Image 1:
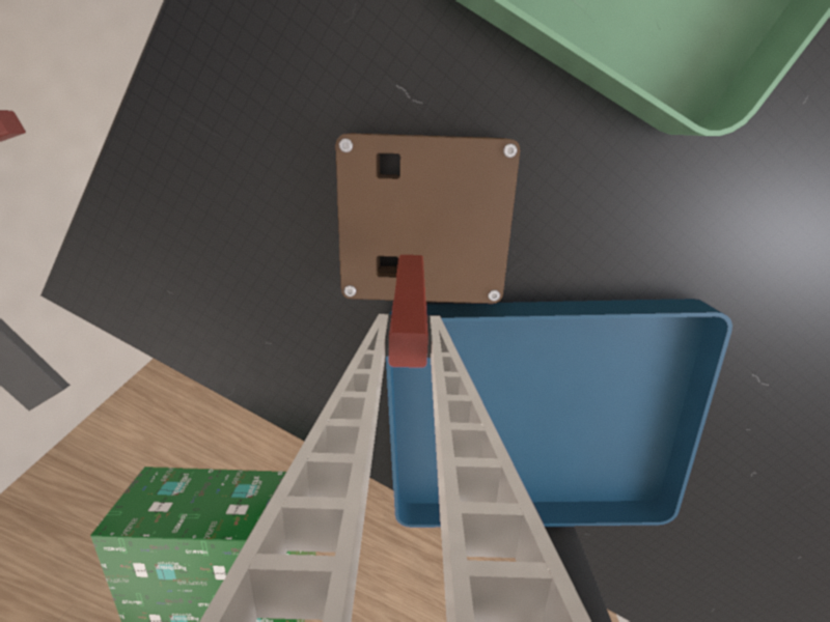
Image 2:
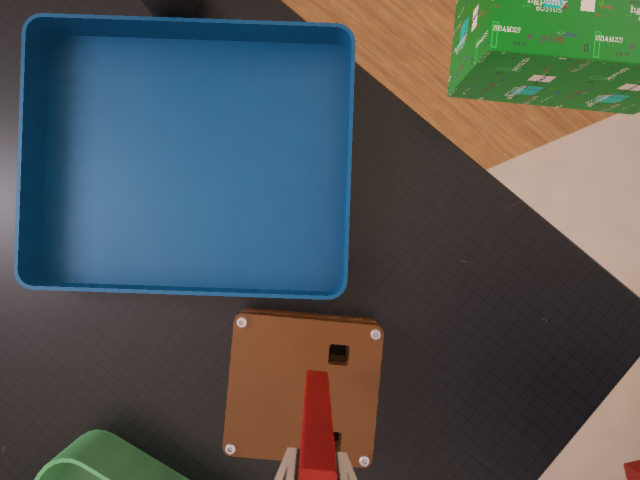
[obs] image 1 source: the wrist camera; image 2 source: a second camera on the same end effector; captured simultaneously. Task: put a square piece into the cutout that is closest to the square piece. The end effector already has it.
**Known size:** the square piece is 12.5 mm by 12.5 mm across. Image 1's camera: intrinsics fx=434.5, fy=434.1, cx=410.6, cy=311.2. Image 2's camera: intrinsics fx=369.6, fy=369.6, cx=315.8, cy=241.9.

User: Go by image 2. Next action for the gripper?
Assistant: Shift the square piece 15 mm right and 6 mm toward the camera. Then slide it straight in.
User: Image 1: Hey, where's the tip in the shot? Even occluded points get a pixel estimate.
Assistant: (410, 266)
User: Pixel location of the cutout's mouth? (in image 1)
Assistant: (387, 266)
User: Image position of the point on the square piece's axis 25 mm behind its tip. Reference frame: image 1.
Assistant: (410, 282)
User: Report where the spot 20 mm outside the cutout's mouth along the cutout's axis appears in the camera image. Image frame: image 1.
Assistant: (385, 277)
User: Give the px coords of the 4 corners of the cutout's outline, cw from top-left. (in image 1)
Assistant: (376, 255), (398, 256), (398, 277), (376, 277)
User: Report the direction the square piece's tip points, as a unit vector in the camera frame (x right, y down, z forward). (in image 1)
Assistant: [0.01, -0.39, 0.92]
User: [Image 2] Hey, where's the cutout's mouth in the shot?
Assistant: (338, 354)
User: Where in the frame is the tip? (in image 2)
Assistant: (316, 381)
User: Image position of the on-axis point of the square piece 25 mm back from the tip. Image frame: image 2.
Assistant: (316, 400)
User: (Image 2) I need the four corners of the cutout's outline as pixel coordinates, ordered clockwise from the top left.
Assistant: (329, 343), (350, 345), (348, 366), (327, 364)
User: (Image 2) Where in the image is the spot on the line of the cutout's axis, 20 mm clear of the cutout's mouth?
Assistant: (341, 365)
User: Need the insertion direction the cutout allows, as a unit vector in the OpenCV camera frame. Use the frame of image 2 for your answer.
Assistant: [0.00, 0.00, 1.00]
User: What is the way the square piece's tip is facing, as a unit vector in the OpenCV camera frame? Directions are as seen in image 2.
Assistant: [0.00, 0.00, 1.00]
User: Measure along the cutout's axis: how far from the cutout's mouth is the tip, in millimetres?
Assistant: 25 mm
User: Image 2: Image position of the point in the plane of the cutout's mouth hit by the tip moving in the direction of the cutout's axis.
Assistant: (316, 366)
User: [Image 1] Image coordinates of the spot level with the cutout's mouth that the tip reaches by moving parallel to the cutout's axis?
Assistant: (411, 253)
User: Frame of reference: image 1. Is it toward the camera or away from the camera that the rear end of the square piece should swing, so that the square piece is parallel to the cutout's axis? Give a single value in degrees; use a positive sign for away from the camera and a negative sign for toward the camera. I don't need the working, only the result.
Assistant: 0
